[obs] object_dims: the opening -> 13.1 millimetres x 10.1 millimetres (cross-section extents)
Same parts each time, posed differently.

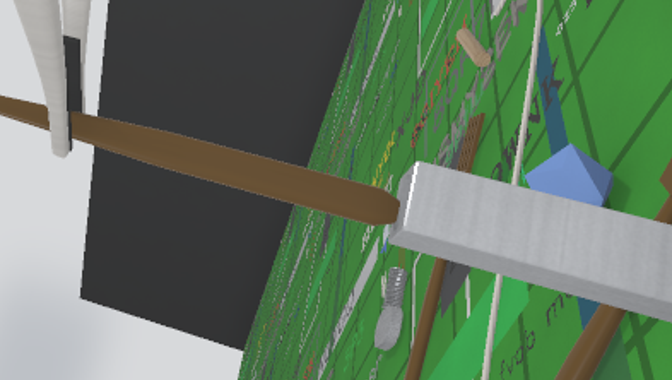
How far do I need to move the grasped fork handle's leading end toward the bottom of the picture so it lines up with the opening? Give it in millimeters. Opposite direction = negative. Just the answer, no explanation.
-2.4
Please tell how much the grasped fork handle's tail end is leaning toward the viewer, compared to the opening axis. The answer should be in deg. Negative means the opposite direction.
0
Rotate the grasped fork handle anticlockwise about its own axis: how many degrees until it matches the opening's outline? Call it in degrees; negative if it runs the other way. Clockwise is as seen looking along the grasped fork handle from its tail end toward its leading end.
+4
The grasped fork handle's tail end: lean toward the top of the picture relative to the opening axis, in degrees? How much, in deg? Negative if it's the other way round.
0
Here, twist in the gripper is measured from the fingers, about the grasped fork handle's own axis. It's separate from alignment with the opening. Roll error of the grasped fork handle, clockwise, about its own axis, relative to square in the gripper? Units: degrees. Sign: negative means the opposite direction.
+19

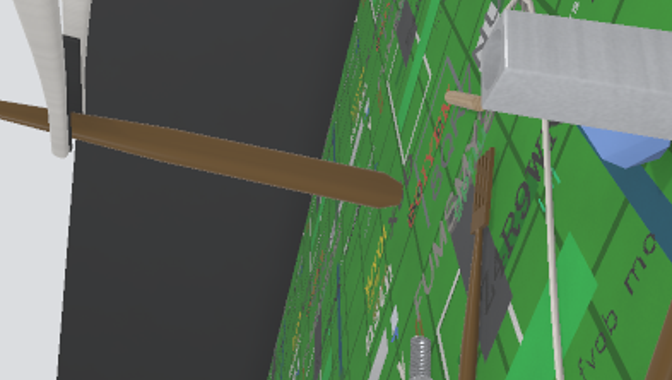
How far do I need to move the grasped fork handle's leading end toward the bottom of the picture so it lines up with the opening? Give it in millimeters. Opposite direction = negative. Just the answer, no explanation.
-31.3
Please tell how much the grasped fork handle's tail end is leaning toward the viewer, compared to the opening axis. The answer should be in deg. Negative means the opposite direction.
0
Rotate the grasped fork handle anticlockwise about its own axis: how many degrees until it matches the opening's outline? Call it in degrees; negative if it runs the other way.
-2
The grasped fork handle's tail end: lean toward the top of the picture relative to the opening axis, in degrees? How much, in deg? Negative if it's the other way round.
+1
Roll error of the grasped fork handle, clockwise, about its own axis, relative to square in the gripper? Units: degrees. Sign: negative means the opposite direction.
0

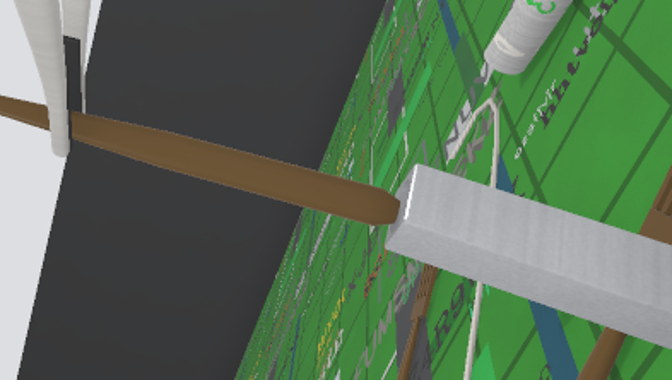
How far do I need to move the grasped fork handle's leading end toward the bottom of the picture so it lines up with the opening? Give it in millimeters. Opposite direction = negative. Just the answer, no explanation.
-1.6
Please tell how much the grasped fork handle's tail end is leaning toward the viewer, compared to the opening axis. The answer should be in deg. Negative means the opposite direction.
0
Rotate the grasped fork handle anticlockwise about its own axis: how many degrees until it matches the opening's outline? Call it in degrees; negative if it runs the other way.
+30
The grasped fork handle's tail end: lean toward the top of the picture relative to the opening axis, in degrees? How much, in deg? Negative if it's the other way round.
-4
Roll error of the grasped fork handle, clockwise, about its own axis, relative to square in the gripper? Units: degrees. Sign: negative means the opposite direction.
+30

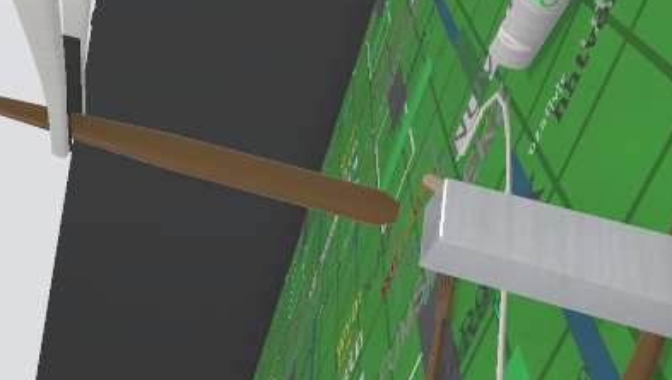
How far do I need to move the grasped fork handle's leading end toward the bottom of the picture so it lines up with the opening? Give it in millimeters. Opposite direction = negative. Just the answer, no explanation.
0.0
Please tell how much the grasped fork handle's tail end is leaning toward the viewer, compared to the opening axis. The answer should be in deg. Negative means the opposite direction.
0
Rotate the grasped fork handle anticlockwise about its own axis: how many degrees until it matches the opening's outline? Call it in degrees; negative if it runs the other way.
0
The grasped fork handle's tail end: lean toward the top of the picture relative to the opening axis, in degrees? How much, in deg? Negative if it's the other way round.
0
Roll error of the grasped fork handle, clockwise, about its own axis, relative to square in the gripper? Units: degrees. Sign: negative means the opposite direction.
0

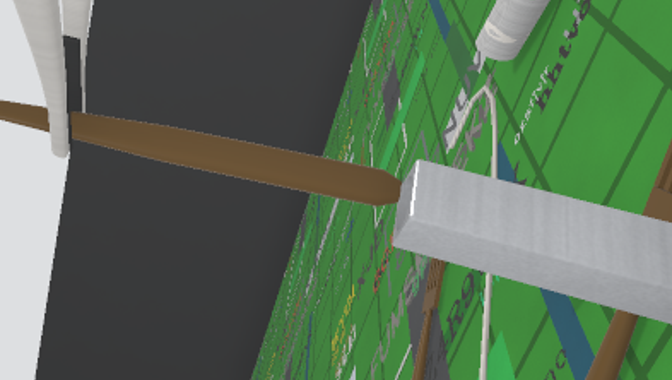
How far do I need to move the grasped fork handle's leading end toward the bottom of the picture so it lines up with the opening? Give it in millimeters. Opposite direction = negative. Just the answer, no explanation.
+2.0
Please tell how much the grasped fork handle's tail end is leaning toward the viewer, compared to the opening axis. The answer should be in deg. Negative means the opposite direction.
+3
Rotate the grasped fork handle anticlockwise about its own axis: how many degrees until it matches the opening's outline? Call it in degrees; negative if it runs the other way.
+17
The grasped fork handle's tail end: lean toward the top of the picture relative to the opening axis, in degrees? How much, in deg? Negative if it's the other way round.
-3
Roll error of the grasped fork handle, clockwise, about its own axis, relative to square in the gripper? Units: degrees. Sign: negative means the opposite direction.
+17
